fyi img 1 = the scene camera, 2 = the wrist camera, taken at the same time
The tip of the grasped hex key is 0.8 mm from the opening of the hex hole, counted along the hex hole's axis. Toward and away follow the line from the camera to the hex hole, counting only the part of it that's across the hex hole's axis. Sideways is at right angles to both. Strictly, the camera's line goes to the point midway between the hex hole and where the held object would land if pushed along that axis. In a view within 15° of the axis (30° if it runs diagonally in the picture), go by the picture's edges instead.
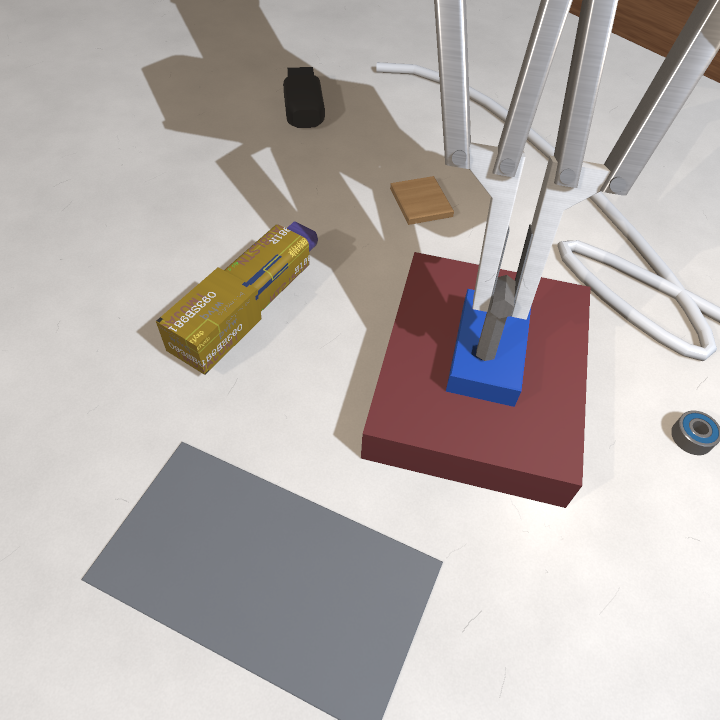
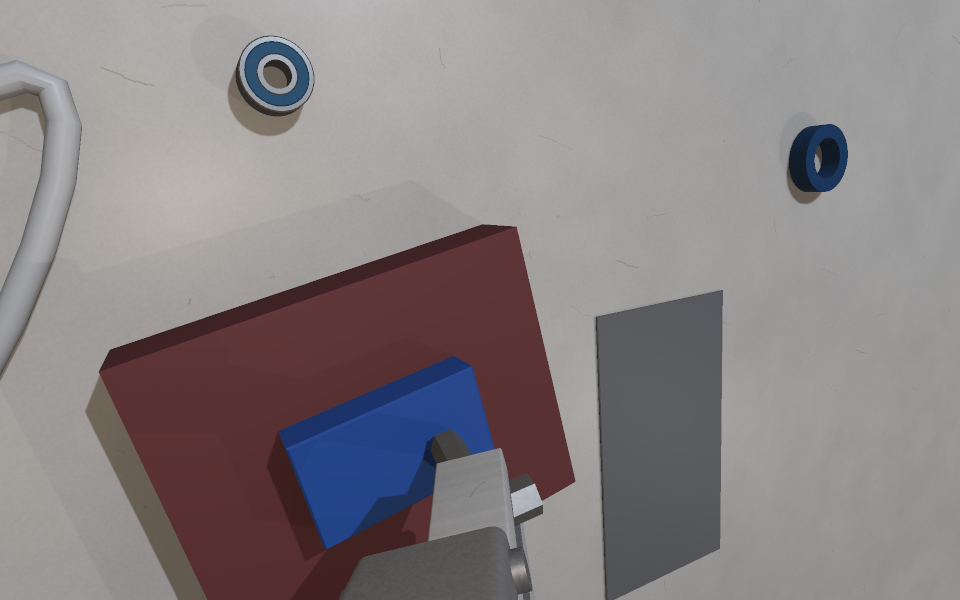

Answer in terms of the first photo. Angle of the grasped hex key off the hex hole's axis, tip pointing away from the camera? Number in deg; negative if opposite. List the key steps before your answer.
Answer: If it were straight, the grasped hex key would be seen about 39° from end-on
It's seen about 49° from end-on
Its back end leans 49 - 39 = 10° farther from the camera, so its tip points closer to the camera
So: -10
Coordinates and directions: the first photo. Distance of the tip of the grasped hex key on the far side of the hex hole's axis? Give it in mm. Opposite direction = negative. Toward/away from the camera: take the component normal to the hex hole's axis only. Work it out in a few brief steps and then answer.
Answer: The first photo: tip at [485, 354], hex hole at [481, 351]
The second photo: tip at [446, 443], hex hole at [439, 451]
Let g be the gap along the axis, d the offset away from the first photo's camera, and s the offset to the right in the first photo
s ≈ 1.7 mm
In the first photo it looks -0.9 mm out along the axis: 0.63 g + 0.78 d = -0.9
In the second photo it looks -0.1 mm out along the axis: 0.54 g - 0.44 d - 0.72 s = -0.1
Solving: g = 0.7 mm, d = -1.7 mm
So: -1.7
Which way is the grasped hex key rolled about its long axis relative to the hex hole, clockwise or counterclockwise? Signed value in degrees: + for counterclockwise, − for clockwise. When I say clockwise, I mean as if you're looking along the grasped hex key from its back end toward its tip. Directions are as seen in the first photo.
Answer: 1
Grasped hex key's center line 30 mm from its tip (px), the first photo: [503, 292]
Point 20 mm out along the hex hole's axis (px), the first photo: [492, 318]
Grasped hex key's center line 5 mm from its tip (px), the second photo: [451, 453]
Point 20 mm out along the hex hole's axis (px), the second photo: [476, 487]
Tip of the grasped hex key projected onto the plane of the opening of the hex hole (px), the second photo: [444, 442]
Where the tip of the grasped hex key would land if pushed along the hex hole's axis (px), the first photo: [484, 356]
